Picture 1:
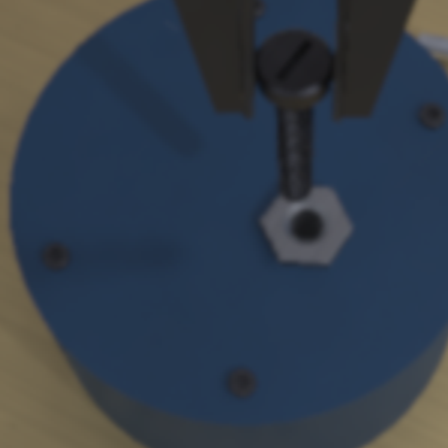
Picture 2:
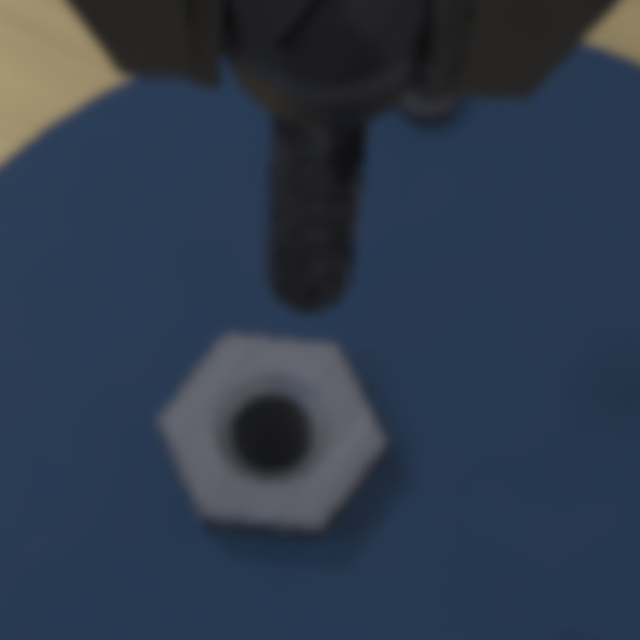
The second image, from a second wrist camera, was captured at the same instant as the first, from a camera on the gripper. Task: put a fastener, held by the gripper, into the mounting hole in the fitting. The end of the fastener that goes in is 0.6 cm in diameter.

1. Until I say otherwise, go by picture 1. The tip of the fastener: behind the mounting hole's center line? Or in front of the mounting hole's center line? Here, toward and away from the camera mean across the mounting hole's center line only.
In front
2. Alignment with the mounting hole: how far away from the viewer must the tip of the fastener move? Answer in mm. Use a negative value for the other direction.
2.8
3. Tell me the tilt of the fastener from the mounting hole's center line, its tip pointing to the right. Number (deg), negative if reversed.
0.3
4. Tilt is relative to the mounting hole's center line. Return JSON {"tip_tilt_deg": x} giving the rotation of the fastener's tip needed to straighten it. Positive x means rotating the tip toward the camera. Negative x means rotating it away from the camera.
{"tip_tilt_deg": -2.8}
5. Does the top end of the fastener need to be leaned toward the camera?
Yes
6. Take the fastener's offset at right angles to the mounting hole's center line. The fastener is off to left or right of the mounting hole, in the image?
Left
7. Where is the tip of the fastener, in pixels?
(295, 188)
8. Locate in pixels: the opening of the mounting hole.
(306, 222)
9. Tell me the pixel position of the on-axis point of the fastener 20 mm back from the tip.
(295, 133)
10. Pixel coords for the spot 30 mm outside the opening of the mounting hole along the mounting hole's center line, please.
(308, 156)
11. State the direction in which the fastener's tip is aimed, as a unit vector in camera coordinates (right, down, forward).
[-0.02, 0.37, 0.93]
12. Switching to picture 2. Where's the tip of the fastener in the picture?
(308, 274)
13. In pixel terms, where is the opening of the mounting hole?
(272, 427)
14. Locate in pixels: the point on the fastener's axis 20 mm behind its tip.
(317, 160)
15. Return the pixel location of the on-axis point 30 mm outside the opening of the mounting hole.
(277, 272)
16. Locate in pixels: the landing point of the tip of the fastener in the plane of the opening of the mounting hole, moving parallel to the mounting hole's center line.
(301, 394)
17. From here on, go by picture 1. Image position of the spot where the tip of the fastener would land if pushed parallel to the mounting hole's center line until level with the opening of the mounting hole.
(295, 236)
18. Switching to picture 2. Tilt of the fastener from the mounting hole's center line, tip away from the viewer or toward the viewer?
Away
